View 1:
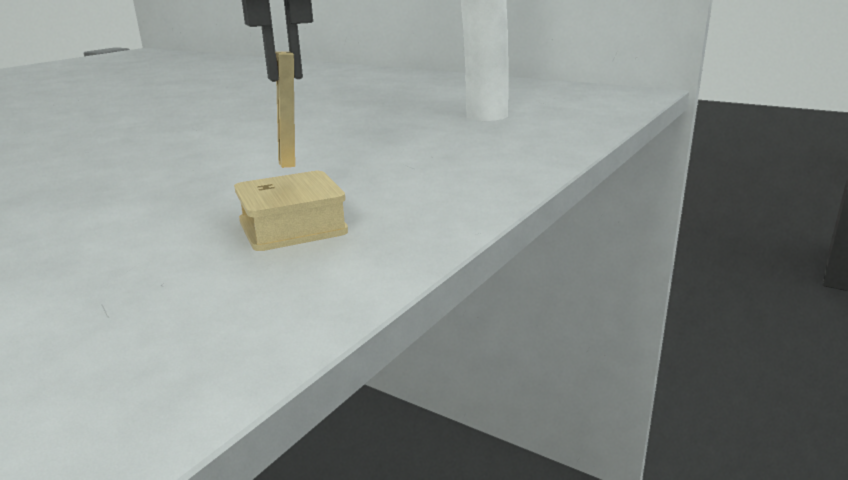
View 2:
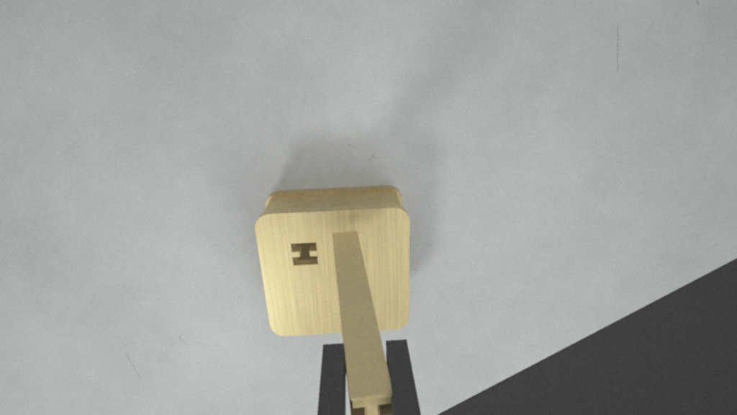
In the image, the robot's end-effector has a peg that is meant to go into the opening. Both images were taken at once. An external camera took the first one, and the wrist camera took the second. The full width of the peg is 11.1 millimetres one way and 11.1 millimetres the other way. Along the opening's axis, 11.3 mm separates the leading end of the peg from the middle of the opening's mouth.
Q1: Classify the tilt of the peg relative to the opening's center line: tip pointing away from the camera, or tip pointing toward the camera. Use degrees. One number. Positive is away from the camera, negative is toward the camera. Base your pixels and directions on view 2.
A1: -2

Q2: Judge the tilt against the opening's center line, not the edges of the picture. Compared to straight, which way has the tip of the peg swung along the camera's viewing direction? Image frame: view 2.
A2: Toward the camera

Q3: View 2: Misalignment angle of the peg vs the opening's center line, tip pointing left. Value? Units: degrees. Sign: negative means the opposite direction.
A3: 5

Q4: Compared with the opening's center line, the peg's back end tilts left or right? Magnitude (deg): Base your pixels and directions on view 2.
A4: Right, 5°

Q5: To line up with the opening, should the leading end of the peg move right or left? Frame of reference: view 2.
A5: Left

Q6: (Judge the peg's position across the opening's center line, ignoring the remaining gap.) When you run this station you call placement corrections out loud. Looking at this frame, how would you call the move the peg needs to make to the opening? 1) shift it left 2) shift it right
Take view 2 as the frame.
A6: 1

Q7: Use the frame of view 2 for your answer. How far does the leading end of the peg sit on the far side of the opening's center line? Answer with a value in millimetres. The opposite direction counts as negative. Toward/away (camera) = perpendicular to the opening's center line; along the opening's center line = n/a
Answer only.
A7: -14.8

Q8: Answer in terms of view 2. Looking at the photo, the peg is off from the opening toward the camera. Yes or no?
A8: Yes
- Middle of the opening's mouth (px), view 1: [265, 187]
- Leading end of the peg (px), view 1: [286, 165]
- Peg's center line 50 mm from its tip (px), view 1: [285, 103]
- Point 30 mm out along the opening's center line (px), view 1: [260, 149]
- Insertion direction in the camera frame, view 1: [0.03, 0.91, 0.41]
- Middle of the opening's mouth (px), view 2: [304, 254]
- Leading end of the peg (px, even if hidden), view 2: [345, 242]
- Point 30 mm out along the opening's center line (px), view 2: [297, 289]
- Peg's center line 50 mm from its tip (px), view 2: [357, 315]
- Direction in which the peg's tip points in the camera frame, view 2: [-0.12, -0.42, 0.90]
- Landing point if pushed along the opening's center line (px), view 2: [345, 231]
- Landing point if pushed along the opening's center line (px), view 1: [288, 178]
